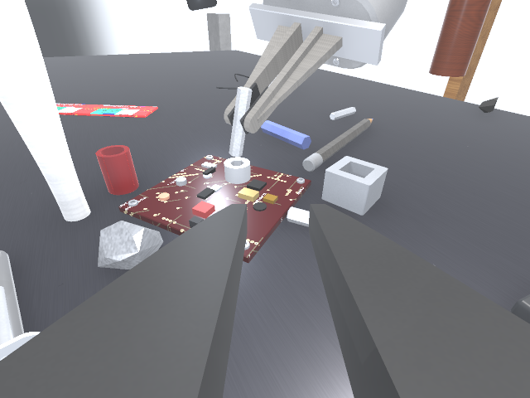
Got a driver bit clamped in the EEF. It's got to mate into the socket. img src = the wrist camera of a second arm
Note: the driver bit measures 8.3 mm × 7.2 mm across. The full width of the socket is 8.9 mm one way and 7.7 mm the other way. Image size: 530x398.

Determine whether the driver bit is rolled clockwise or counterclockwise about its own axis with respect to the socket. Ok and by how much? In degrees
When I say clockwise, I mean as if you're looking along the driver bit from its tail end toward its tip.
Can't tell exactly from this view: probably between 25° clockwise and 11° counterclockwise. I'd look again from closer, or from another side.
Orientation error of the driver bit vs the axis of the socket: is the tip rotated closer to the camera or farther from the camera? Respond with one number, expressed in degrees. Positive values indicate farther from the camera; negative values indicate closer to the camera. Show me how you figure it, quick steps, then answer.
If it were straight, the driver bit would be seen about 66° from end-on
It's seen about 69° from end-on
Its tail end leans 69 - 66 = 3° farther from the camera, so its tip points closer to the camera
Final answer: -3
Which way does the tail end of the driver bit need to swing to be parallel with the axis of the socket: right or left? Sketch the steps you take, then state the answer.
Tip at [235, 155]
30 mm back along its center line: [242, 106]
If it were straight, that would be at [232, 106]
The difference has a component of 9.4 px right
At about 1.75 px/mm, that's 9.4 / 1.75 = 5.4 mm
Its tail end leans asin(5.4 / 30) = 10° that way, so its tip points left
Final answer: Left
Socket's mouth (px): [237, 162]
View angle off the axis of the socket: 64°
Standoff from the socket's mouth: 5.9 mm
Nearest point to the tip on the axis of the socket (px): [236, 154]
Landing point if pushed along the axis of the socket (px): [235, 163]
